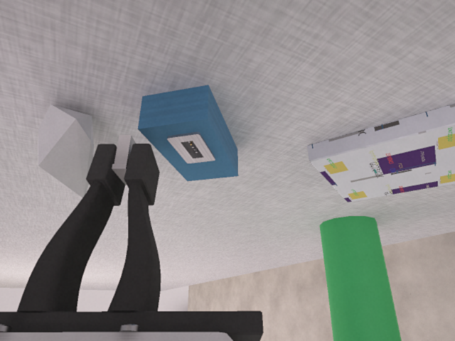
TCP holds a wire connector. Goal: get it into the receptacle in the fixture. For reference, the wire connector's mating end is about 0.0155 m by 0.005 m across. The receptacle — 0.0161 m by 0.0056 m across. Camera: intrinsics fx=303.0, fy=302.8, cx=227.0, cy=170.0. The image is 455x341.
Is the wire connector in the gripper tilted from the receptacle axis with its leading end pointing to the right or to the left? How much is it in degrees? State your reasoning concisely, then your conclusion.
Leading end at (130, 143)
10 mm back along its center line: (127, 163)
If it were straight, that would be at (127, 163)
The difference has a component of 0.0 px to the left
At about 2.45 px/mm, that's 0.0 / 2.45 = 0.0 mm
Its rear end leans asin(0.0 / 10) = 0° that way
=> 0 degrees
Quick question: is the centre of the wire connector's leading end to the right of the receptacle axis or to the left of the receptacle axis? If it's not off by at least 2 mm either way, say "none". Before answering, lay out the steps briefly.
Leading end at (130, 143), receptacle at (192, 150)
Gap along the axis ≈ 0.1 mm
Pushed straight in, it lands at (130, 143)
Its miss has a component of 62.1 px to the left
Scale that way ≈ 2.27 px/mm
Offset = 62.1 / 2.27 = 27.4 mm
=> left
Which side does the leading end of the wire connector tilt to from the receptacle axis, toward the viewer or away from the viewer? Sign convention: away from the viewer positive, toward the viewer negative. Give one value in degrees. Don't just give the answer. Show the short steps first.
If it were straight, the wire connector would be seen about 62° from end-on
It's seen about 61° from end-on
Its rear end leans 62 - 61 = 1° toward the viewer, so its leading end points away from the viewer
=> 1
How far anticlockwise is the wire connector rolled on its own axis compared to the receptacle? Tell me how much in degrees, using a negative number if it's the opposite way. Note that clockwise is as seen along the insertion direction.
-13
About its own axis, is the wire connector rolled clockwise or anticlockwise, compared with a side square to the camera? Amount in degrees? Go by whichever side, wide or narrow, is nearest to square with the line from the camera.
21 degrees anticlockwise
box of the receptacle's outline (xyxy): [180, 140, 203, 158]
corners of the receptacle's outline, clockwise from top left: (180, 142), (192, 140), (203, 157), (192, 158)
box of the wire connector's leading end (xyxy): [119, 134, 141, 152]
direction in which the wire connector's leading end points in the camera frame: [0.00, -0.91, 0.42]
